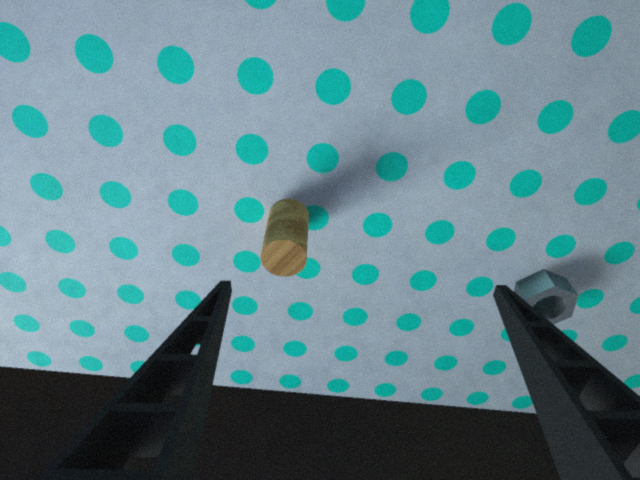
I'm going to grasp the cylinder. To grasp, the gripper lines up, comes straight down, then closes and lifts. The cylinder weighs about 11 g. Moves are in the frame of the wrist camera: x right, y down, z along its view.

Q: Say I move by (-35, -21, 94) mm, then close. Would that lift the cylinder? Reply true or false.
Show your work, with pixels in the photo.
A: Open fingertips: (202, 229) and (362, 231)
Their height above the table: 22 mm
Way in: clear.
The fingers overlap it by 20 mm from their tips.
Width at the pads: 23 mm
Once gripped, the pads press on it head-on.
Weight: about 11 g
Center of mass: (286, 235), 4 mm horizontally from the middle of where it's gripped
The pads can hold that.
Answer: true
